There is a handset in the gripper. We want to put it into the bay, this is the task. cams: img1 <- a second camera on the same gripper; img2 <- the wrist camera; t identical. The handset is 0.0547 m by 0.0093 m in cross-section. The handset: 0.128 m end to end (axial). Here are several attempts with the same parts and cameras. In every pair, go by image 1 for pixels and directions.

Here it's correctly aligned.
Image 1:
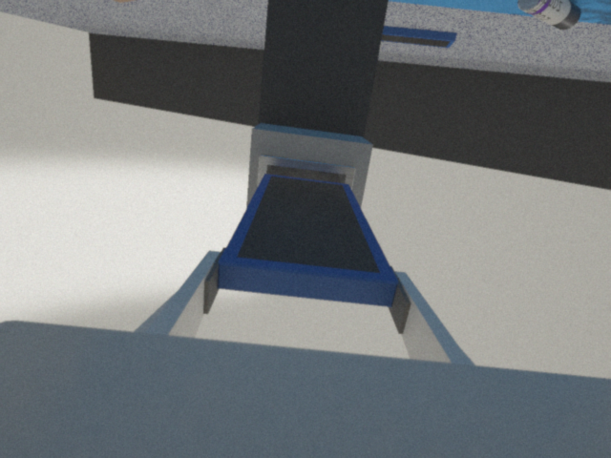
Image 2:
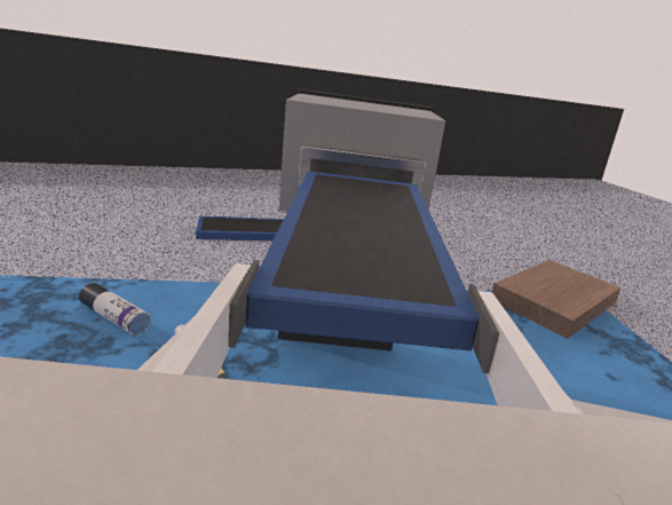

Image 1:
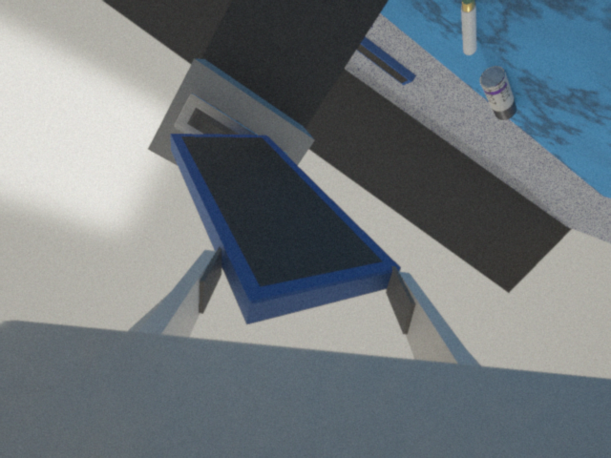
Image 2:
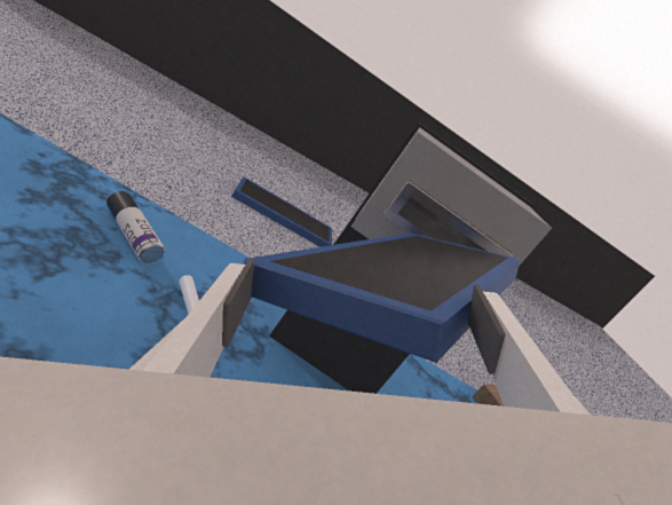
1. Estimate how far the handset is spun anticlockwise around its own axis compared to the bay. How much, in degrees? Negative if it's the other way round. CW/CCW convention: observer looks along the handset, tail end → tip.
26.7
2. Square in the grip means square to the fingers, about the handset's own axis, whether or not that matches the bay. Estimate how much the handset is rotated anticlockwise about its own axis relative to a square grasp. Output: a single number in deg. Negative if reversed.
-3.4
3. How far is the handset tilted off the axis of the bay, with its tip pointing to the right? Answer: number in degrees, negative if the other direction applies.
-18.1
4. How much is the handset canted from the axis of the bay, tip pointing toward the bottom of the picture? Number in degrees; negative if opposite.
-11.0

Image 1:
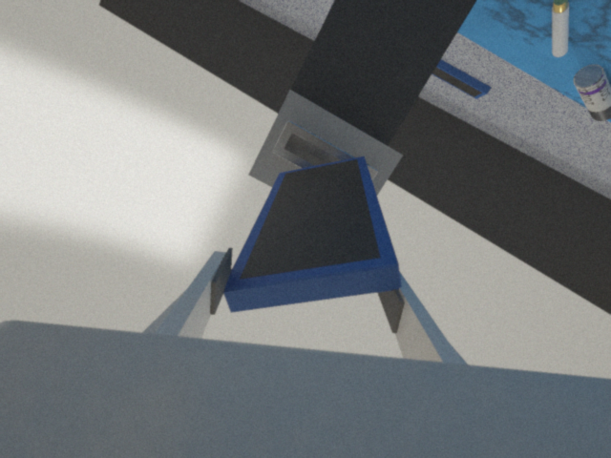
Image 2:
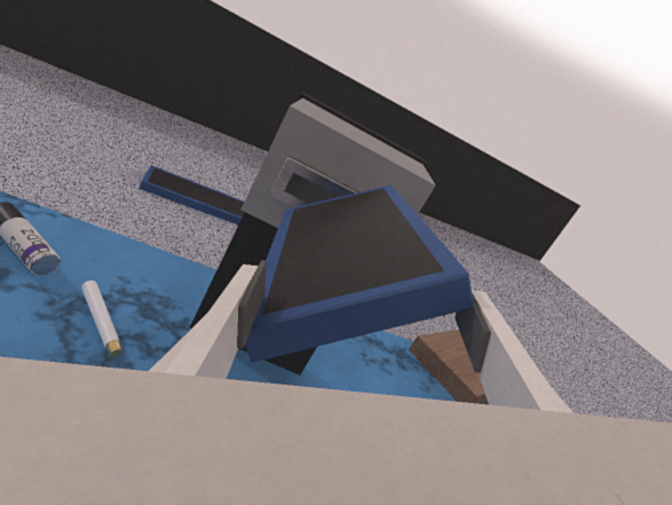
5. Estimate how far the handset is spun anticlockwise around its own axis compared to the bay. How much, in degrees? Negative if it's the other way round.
41.0
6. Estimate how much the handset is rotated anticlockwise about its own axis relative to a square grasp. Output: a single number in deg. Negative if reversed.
19.9
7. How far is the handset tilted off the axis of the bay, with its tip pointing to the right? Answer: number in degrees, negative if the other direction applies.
4.4
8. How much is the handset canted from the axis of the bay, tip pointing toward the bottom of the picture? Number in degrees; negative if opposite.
-5.0
